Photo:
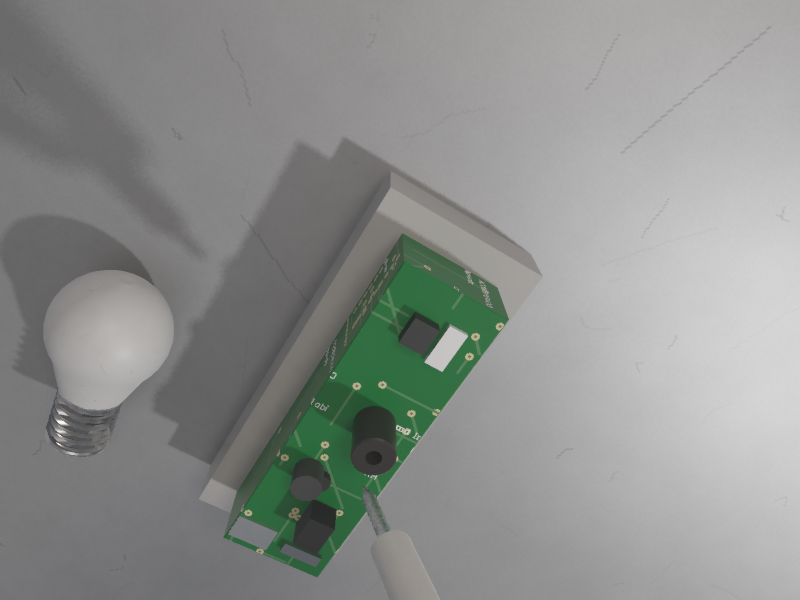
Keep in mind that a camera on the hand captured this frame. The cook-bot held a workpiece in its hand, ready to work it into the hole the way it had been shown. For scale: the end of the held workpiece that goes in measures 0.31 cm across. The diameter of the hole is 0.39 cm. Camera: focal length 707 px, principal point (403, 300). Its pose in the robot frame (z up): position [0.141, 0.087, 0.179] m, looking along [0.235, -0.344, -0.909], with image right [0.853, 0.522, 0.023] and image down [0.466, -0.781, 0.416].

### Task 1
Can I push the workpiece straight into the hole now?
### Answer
Not yet. Tilt the workpiece's tail end 17° left and 3° away from the camera, pivoting on its tip. Move the workpiece 2 mm right and 1 mm towards the camera. Then guide it straight in.
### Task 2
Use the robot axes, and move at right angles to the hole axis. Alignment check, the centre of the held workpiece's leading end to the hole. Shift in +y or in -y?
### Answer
+y
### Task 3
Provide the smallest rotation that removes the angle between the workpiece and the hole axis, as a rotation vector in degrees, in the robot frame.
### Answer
[10, -14, 0]
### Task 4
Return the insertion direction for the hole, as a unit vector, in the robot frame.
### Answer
[0.00, 0.00, -1.00]
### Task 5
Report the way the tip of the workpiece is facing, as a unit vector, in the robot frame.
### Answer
[-0.24, -0.18, -0.96]
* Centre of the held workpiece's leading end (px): (363, 486)
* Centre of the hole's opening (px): (373, 458)
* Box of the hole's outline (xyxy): [365, 451, 382, 464]
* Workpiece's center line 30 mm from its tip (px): (408, 586)
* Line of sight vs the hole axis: 37°
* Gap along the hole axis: 9 mm
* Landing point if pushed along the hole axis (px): (364, 461)
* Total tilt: 17°
